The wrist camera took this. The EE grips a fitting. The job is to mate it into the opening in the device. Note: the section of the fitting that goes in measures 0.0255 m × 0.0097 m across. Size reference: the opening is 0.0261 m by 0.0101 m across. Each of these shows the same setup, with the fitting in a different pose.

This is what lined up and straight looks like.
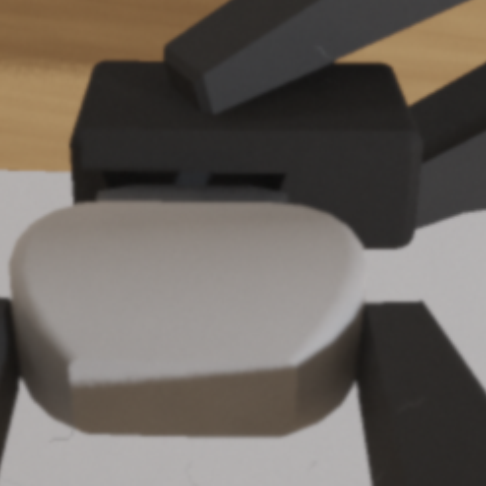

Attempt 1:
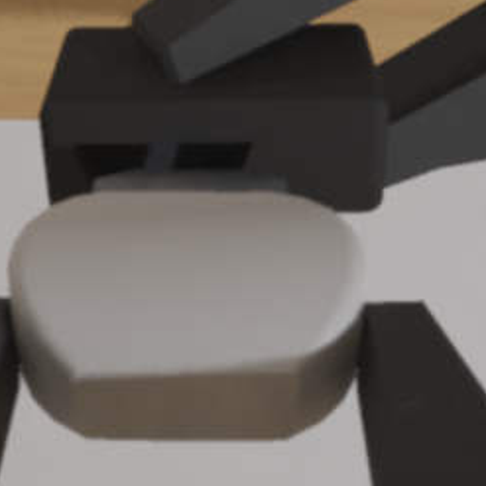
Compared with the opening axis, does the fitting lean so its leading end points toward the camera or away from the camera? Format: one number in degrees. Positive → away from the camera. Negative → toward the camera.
-0.5

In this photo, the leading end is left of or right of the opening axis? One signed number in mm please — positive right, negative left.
4.2

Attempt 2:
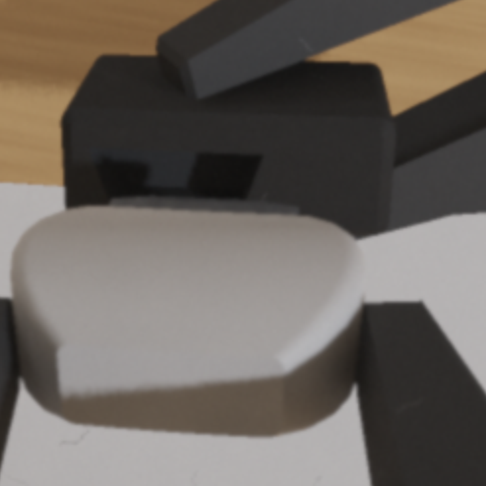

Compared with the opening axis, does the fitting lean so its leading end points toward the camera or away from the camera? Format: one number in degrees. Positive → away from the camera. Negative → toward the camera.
0.5

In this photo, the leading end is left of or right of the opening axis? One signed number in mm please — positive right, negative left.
5.8

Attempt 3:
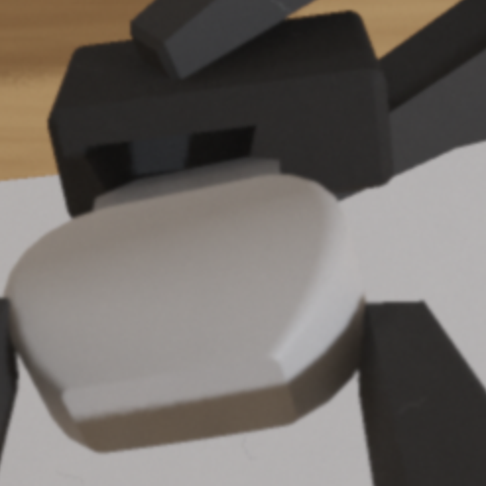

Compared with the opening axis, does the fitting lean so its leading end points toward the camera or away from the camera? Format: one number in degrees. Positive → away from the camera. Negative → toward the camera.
-5.7

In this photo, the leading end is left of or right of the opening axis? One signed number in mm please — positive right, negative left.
3.8

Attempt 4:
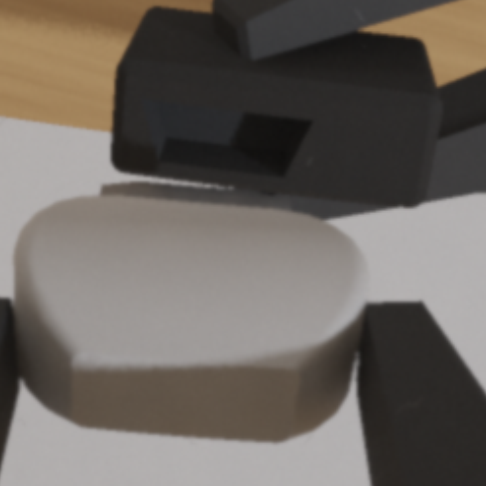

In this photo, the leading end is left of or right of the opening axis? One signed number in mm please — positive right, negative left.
-2.1

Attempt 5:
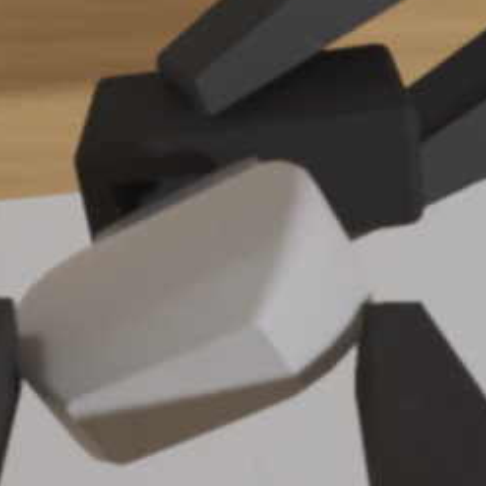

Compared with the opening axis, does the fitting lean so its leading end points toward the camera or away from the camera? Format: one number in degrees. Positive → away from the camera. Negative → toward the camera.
0.0

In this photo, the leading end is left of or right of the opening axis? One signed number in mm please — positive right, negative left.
-1.2

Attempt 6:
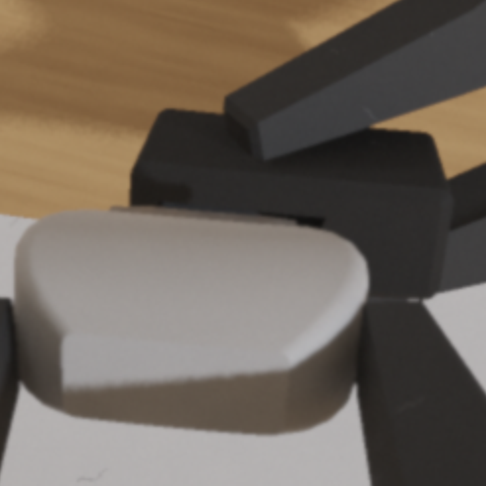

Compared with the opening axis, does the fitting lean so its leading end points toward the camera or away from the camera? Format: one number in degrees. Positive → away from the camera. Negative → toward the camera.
2.4

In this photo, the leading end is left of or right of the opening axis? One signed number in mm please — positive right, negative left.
-5.3

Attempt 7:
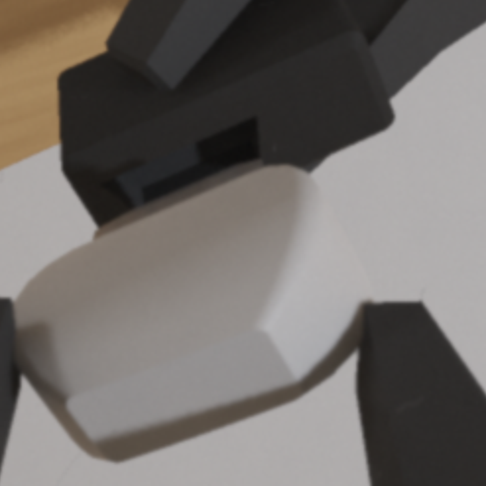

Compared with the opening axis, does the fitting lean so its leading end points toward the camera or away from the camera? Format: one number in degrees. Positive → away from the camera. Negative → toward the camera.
9.4

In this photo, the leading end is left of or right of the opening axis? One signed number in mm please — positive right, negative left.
-0.6
